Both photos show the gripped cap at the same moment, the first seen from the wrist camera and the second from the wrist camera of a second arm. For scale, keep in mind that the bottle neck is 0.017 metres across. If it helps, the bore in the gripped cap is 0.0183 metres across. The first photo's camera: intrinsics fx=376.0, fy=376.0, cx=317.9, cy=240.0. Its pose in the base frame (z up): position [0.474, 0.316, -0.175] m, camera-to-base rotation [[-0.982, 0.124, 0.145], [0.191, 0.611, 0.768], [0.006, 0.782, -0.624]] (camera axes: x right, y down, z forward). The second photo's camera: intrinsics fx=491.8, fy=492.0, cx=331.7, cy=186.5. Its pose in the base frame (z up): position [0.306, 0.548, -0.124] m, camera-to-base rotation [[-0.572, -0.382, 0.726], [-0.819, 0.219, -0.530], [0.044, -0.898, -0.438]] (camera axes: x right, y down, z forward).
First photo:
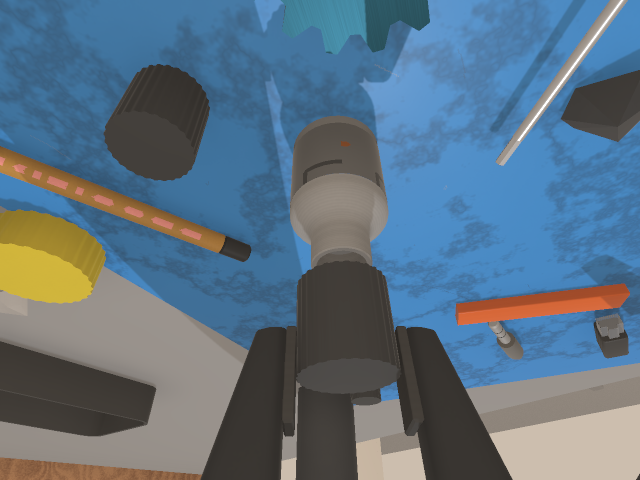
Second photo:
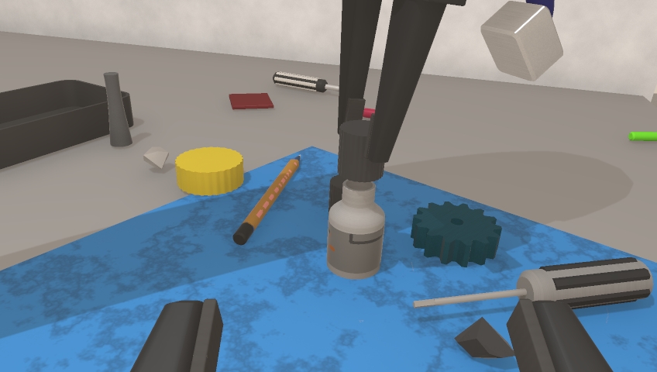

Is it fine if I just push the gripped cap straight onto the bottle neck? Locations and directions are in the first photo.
Yes. It's lined up and straight, so slide it straight on.
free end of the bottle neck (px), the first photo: [341, 265]
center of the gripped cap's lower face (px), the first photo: [341, 286]
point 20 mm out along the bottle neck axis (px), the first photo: [345, 333]
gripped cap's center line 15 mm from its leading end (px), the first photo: [345, 340]
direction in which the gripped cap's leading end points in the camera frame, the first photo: [-0.02, -0.78, 0.62]
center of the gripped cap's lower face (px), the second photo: [360, 172]
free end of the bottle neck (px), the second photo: [359, 184]
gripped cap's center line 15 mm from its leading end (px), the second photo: [362, 144]
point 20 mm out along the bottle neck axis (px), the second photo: [361, 148]
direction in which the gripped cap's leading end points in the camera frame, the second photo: [-0.05, 0.89, 0.45]
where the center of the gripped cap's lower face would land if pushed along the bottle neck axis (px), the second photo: [359, 184]
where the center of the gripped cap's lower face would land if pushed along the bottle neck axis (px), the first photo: [340, 265]
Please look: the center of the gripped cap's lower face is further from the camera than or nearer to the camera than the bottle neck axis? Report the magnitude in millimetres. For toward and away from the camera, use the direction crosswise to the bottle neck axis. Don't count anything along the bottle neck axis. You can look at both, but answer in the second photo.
0 mm
